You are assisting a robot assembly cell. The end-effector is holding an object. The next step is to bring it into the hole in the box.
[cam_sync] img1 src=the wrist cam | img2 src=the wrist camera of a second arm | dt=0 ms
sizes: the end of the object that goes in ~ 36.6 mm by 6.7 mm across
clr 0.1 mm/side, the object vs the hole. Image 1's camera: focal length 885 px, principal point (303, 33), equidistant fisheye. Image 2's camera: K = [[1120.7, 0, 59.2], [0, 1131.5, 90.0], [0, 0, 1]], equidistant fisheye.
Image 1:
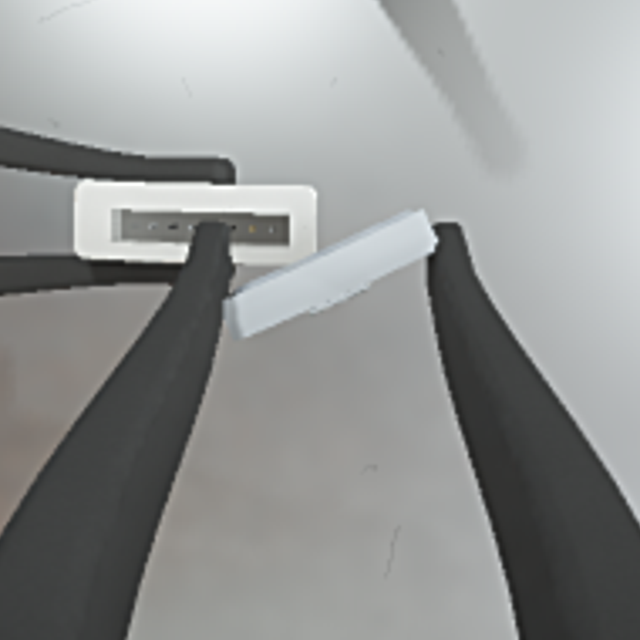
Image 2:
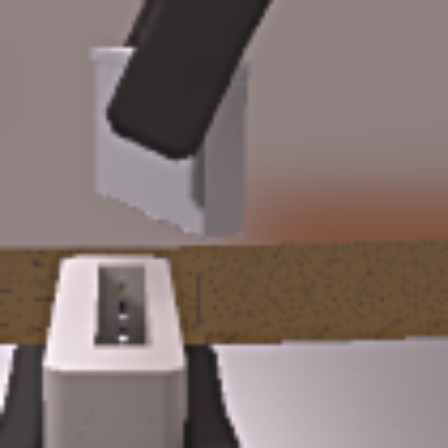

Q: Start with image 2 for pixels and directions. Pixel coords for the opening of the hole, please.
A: (123, 301)
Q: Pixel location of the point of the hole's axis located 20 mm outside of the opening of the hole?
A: (123, 153)
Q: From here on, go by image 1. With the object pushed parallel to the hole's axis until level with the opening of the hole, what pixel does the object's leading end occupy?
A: (328, 262)
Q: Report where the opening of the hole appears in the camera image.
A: (198, 228)
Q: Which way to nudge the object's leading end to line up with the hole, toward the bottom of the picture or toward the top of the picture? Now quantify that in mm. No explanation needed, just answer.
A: Up, 6.7 mm
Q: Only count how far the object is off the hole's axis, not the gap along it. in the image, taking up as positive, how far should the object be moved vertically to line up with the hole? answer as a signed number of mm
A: +6.7 mm
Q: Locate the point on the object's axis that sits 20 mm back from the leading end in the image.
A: (328, 275)
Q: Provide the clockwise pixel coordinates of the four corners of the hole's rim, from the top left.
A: (110, 208), (289, 213), (289, 247), (110, 242)
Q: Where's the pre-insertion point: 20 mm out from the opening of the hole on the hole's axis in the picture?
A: (182, 233)
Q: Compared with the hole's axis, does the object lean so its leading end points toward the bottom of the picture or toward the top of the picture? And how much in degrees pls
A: 0°
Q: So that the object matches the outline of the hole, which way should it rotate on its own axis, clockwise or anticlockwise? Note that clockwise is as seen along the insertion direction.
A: Clockwise
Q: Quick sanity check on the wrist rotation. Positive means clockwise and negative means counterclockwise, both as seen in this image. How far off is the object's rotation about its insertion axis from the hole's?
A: -25°
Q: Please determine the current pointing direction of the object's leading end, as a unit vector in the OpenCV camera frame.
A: [0.03, 0.18, 0.98]
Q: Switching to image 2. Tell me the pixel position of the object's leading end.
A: (163, 212)
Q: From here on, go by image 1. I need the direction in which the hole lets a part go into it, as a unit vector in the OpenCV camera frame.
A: [0.03, 0.18, 0.98]
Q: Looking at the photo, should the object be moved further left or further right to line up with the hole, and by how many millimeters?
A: Further left, 26.4 mm
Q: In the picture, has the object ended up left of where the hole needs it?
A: No
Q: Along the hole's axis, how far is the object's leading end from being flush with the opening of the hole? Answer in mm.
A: 6.4 mm
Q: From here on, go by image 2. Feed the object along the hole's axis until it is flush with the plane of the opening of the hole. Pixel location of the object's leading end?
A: (163, 252)
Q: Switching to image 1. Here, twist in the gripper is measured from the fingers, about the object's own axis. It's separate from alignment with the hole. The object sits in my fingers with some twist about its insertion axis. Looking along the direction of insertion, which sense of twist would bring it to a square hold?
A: Clockwise
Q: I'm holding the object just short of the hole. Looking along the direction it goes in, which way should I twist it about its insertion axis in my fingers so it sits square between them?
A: Clockwise
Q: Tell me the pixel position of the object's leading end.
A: (328, 265)
